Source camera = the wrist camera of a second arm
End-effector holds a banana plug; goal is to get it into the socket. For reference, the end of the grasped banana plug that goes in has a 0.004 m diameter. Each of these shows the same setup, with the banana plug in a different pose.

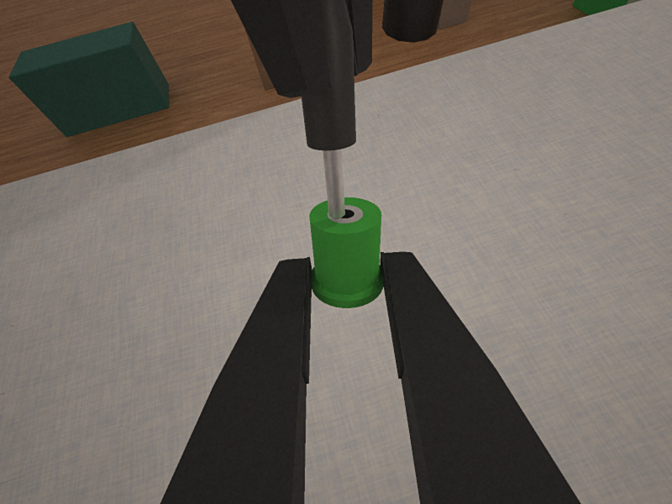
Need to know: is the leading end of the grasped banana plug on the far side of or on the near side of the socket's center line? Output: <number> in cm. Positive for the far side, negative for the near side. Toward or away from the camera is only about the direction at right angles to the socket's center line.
-0.3
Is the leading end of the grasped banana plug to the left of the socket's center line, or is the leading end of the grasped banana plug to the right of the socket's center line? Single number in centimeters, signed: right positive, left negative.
-0.2
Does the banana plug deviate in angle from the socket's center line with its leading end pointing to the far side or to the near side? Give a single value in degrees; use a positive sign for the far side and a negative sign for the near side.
-1
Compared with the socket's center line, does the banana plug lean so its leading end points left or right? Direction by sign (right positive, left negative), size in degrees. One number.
1
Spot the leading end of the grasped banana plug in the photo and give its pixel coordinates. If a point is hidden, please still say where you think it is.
[337, 215]
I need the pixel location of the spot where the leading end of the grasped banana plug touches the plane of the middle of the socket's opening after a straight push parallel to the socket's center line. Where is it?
[337, 220]

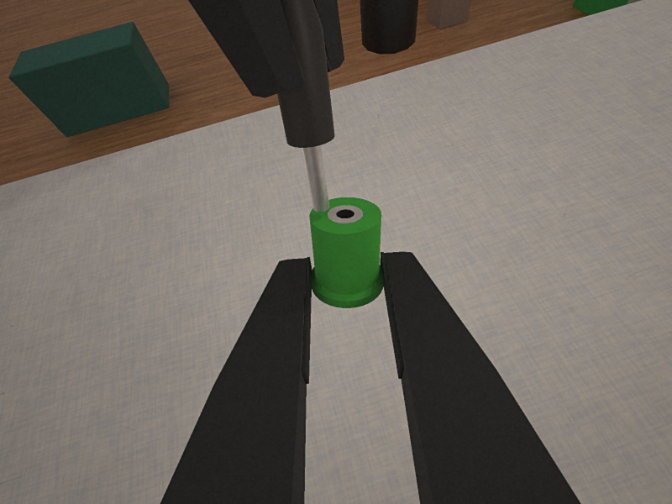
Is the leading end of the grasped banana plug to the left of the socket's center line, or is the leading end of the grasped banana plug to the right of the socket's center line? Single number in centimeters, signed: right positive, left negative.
-0.6
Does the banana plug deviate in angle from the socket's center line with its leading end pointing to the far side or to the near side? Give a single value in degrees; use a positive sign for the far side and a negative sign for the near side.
2
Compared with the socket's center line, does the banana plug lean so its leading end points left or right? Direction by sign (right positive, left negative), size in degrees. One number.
4
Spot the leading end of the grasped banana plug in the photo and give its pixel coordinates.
[321, 209]
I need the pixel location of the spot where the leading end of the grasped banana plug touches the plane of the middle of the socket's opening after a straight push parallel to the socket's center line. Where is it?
[322, 214]

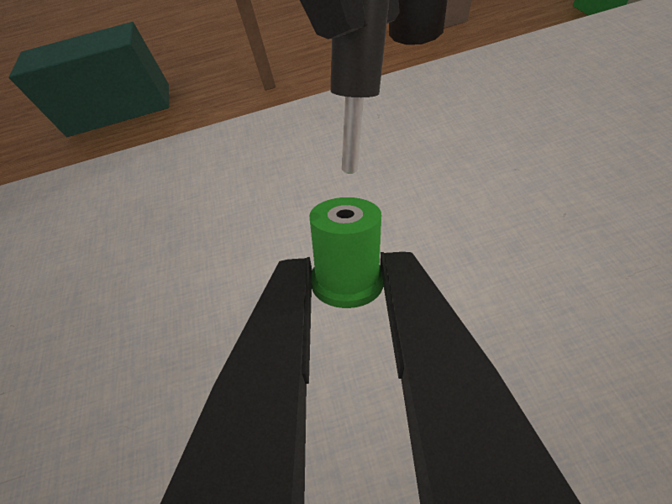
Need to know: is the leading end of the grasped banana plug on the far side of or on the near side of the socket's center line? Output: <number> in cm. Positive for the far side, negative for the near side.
0.4
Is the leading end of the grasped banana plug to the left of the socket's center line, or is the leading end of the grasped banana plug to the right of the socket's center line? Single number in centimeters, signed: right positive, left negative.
0.1
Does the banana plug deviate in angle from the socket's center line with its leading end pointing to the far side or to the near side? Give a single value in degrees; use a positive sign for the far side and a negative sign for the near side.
0
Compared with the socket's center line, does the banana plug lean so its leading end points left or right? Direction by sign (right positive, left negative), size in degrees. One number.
-5
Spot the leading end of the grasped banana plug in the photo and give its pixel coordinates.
[349, 171]
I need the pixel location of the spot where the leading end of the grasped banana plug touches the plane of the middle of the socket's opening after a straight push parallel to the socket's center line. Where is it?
[350, 205]

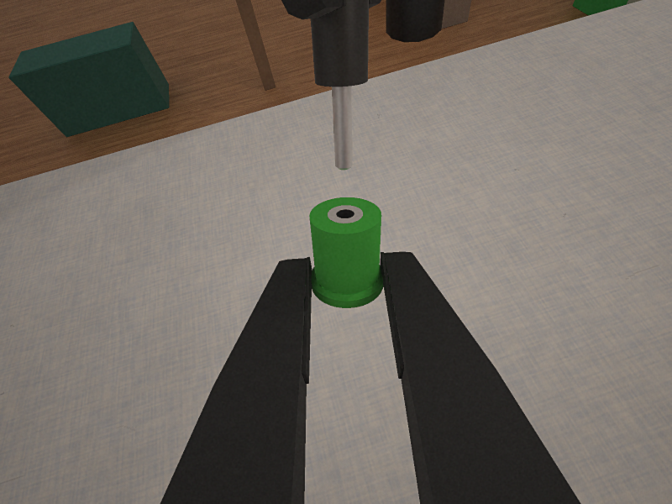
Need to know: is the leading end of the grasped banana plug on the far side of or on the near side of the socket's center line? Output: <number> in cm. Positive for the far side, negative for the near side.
0.0
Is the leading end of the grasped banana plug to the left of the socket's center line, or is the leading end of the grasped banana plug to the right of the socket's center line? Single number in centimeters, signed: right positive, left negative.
0.0
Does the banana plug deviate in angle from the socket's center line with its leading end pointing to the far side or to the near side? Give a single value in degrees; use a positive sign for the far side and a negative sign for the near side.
0
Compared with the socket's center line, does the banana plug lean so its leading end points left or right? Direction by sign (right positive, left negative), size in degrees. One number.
0
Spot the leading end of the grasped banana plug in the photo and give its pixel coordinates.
[343, 167]
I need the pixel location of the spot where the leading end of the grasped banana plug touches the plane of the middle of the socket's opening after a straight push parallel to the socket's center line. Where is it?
[345, 214]

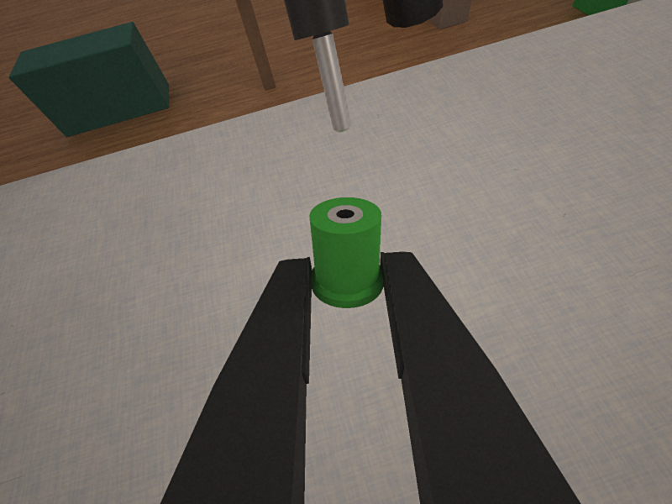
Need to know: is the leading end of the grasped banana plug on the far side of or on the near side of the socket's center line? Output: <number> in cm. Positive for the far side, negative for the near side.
0.0
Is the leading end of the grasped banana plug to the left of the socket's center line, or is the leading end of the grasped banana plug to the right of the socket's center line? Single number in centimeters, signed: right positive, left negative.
0.0
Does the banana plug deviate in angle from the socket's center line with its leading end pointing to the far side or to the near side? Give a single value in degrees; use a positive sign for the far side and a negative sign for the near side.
-1
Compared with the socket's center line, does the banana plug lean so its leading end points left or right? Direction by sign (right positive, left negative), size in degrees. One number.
11
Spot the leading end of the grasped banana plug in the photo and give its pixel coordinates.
[342, 129]
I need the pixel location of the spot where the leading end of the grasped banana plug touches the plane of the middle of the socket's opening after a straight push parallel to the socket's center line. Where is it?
[345, 214]

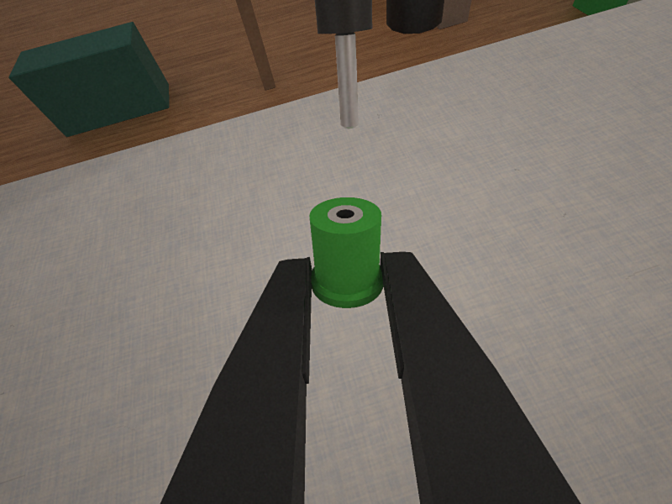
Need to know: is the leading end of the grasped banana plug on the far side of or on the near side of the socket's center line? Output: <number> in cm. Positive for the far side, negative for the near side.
0.3
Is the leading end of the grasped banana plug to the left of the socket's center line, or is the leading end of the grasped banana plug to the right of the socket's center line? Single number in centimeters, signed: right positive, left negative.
0.2
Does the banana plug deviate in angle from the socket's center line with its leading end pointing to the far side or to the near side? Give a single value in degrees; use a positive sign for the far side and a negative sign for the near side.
0
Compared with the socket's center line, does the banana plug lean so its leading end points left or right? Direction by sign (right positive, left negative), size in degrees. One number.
2
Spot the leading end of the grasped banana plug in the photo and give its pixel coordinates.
[349, 126]
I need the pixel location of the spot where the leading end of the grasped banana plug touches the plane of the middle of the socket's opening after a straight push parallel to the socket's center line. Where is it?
[351, 207]

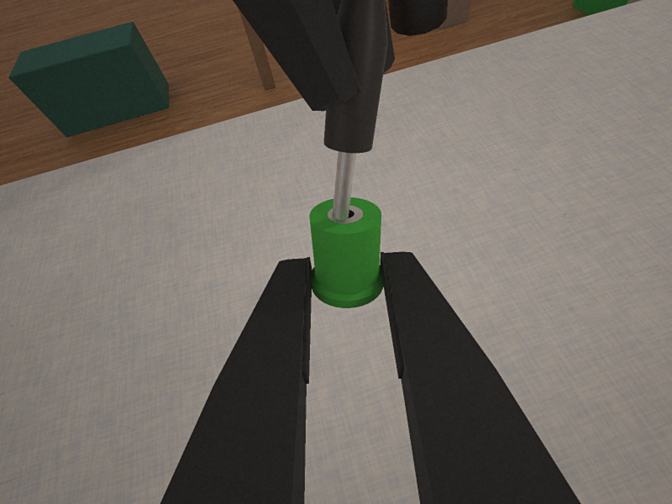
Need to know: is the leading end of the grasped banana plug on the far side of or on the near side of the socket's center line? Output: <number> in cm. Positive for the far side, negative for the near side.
-0.3
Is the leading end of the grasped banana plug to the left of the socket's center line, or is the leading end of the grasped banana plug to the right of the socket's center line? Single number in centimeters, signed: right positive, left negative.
-0.1
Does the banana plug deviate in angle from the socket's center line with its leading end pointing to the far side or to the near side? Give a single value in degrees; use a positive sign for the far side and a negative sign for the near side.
-2
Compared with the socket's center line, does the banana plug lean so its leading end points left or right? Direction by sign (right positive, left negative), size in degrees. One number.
-7
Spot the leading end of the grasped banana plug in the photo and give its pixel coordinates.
[340, 218]
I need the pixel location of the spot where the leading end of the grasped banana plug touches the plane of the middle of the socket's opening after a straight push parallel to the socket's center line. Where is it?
[340, 219]

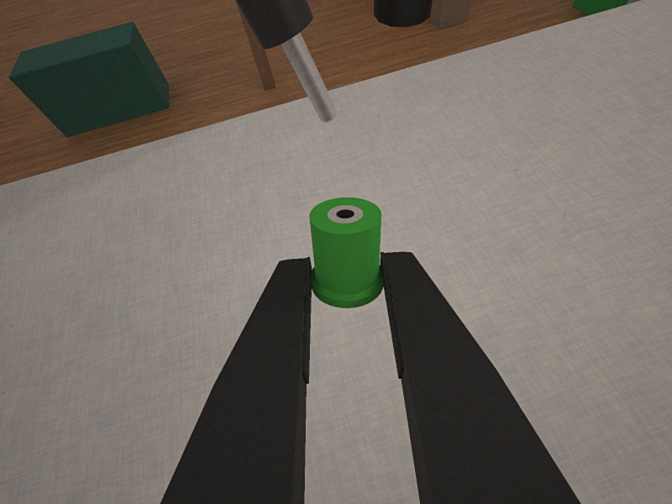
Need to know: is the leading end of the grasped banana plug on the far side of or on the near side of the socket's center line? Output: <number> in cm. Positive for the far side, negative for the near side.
0.1
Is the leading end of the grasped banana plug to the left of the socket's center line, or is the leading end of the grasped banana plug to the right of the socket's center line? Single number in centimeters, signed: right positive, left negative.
-0.3
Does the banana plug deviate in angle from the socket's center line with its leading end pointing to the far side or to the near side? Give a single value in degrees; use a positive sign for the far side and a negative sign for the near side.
14
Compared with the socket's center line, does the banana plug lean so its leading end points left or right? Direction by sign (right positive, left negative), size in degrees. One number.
22
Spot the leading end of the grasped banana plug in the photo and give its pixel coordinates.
[330, 118]
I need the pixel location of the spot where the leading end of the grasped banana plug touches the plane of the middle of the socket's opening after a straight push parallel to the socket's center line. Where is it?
[334, 211]
